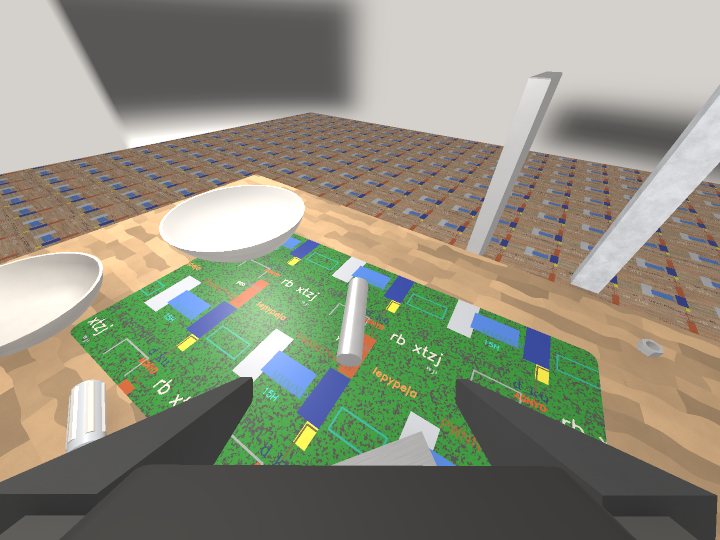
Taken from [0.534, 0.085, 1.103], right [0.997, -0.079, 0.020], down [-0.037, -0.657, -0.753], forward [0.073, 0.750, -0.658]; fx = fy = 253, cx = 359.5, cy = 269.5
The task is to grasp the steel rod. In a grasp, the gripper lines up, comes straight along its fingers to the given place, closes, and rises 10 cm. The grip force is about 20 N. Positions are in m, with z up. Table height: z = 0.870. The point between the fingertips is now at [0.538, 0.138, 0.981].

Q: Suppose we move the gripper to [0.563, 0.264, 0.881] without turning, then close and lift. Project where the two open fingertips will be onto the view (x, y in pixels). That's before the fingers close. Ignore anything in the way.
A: [326, 313] and [412, 314]

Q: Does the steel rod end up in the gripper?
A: Yes
